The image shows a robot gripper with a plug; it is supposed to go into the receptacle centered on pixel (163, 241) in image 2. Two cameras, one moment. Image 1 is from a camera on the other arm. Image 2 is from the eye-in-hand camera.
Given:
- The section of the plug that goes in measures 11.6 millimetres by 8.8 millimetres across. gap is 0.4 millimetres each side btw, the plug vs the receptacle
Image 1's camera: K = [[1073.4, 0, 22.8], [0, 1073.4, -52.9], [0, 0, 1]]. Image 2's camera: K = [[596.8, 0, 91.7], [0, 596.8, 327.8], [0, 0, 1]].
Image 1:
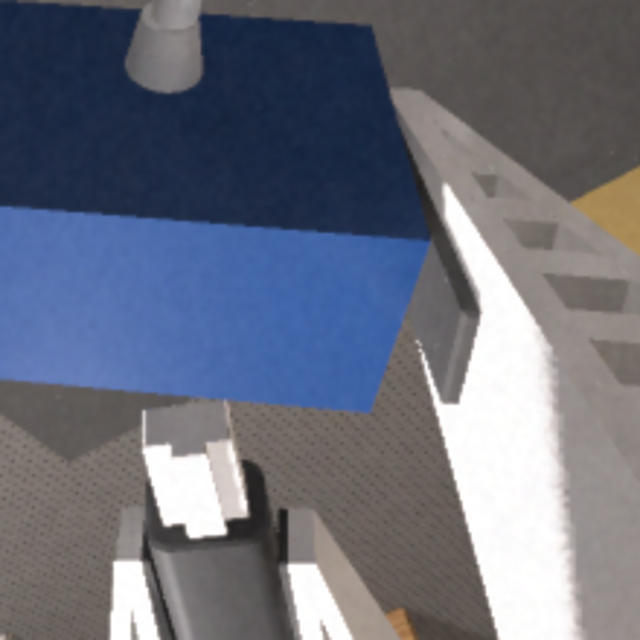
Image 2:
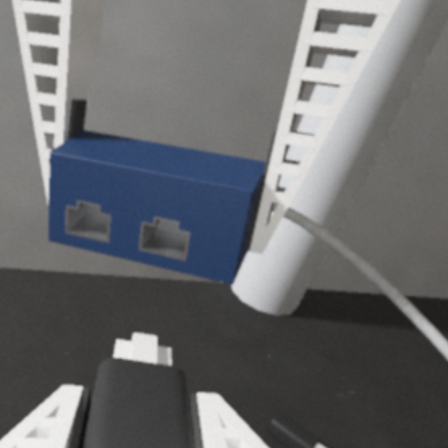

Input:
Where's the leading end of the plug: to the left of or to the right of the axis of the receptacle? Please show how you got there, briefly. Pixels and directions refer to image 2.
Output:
Tip at (141, 356), receptacle at (163, 241)
Gap along the axis ≈ 44.5 mm
Pushed straight in, it lands at (192, 268)
Its miss has a component of 31.5 px to the right
Scale that way ≈ 3.6 px/mm
Offset = 31.5 / 3.6 = 8.8 mm
Final answer: Right

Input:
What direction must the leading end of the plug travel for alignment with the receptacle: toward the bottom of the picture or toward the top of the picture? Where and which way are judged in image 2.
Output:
Up

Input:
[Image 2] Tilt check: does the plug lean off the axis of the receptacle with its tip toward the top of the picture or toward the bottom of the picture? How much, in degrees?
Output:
Down, 10°

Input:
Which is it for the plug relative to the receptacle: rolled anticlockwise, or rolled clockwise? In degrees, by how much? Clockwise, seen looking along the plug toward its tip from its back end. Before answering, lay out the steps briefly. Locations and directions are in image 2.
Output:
Across its tip, its midline runs from (114, 352) to (167, 361)
Matched to the receptacle, that would run from (114, 353) to (167, 360)
So it's rolled about 2° clockwise
Final answer: Clockwise, 2°

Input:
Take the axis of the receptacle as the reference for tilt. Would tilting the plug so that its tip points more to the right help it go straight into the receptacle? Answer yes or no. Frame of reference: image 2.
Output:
yes

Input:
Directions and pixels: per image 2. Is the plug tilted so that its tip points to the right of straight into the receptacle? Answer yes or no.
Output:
no

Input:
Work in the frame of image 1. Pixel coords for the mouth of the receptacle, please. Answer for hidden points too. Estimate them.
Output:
(143, 235)

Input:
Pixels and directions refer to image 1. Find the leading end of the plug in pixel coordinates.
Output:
(185, 423)

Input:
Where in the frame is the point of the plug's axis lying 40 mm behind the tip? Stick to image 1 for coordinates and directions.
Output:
(235, 618)

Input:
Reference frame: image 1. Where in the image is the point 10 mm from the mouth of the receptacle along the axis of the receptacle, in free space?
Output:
(136, 294)

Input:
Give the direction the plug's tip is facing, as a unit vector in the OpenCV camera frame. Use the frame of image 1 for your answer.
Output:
[-0.24, -0.89, -0.38]

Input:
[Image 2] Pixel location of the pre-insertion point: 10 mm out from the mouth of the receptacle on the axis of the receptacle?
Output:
(152, 256)

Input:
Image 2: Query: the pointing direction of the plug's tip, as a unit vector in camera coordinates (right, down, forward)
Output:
[0.10, -0.40, 0.91]

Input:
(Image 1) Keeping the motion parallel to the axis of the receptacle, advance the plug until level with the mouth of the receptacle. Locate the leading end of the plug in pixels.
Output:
(225, 198)

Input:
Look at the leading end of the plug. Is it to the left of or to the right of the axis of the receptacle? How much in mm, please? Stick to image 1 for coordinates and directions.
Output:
Right, 8.1 mm

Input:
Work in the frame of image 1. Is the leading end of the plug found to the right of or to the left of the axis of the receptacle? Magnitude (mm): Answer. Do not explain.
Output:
Right, 8.1 mm
